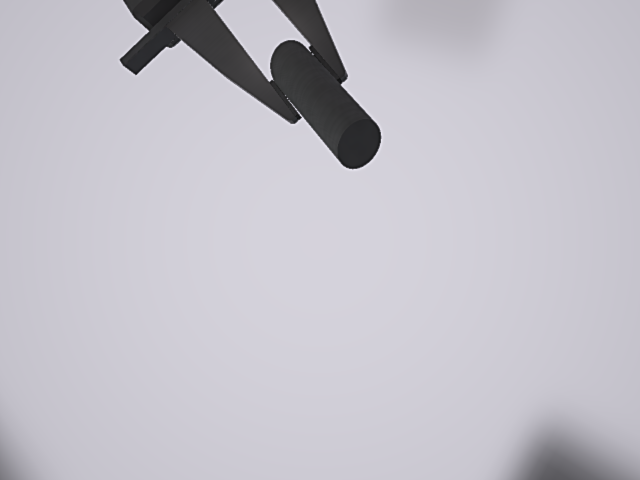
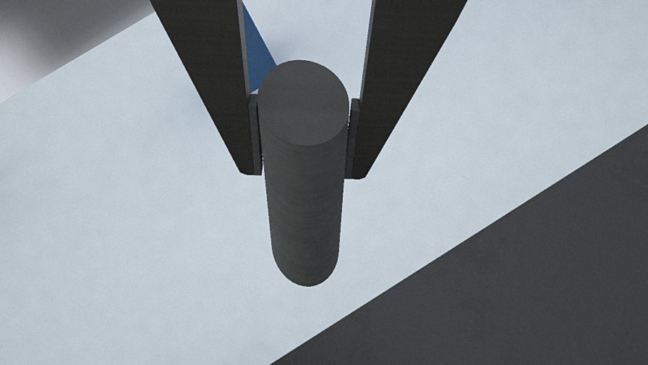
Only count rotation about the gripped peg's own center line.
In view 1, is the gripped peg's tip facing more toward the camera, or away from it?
Toward
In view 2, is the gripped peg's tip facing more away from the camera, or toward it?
Away
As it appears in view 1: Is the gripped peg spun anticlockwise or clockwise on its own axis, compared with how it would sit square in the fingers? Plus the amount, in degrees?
Clockwise, 8.4 degrees
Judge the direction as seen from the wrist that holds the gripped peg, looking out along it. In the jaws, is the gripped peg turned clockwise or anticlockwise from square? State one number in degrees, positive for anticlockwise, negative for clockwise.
8.4
